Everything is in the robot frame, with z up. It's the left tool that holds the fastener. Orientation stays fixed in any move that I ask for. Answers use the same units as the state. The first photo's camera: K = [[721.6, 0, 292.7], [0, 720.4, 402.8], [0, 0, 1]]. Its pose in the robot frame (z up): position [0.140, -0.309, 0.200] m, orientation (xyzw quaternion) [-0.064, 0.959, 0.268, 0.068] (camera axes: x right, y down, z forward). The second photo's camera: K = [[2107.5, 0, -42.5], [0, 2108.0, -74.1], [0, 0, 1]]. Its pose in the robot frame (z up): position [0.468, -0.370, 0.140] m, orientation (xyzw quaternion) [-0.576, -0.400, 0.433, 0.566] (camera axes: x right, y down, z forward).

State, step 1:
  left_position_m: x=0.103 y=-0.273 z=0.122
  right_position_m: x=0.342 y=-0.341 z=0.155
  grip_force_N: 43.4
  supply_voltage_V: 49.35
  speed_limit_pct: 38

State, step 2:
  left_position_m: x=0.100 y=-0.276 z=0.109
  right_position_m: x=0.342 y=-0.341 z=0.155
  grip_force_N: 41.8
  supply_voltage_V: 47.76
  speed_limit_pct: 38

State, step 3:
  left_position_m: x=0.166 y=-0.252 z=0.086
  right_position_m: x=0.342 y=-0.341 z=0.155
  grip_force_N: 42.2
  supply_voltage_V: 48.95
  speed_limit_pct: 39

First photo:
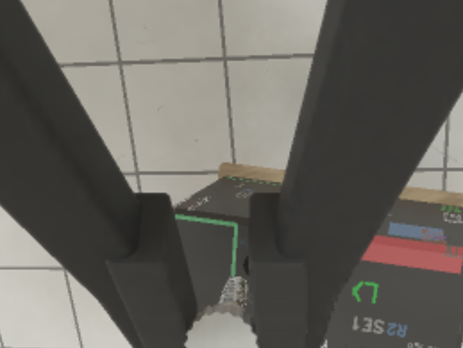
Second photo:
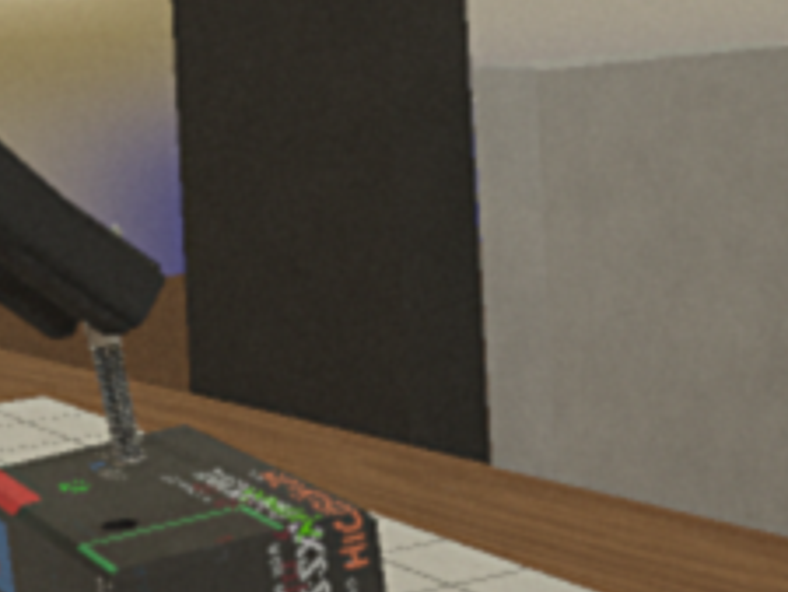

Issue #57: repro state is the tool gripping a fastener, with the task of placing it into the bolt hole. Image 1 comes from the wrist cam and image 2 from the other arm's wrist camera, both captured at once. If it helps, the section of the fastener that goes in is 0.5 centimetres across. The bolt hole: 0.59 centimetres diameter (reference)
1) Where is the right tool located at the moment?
x=0.342 y=-0.341 z=0.155
